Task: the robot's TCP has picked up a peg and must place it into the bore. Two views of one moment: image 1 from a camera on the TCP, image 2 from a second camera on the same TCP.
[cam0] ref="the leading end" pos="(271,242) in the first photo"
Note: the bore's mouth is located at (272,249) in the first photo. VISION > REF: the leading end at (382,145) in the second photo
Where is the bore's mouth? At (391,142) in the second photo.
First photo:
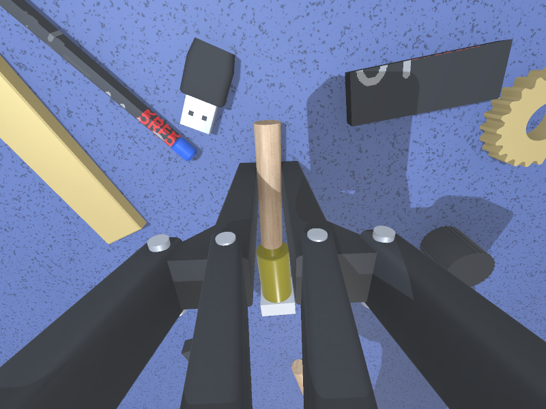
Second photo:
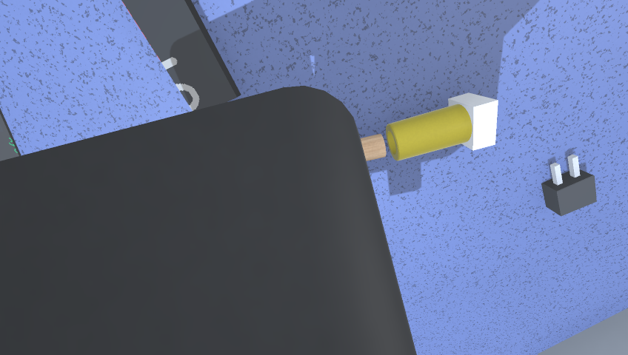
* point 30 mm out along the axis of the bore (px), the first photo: (266,196)
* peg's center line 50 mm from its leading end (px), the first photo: (267,143)
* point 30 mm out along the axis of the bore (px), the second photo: (325,161)
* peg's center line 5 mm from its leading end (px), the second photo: (371,147)
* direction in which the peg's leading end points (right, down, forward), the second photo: [0.97, -0.22, -0.09]
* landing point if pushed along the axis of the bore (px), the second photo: (391,142)
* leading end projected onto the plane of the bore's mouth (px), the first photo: (272,249)
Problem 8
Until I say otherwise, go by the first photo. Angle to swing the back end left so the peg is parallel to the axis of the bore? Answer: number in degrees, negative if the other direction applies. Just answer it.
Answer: 3.1
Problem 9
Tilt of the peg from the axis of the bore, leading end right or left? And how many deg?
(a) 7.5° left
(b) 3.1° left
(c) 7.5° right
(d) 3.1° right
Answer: b
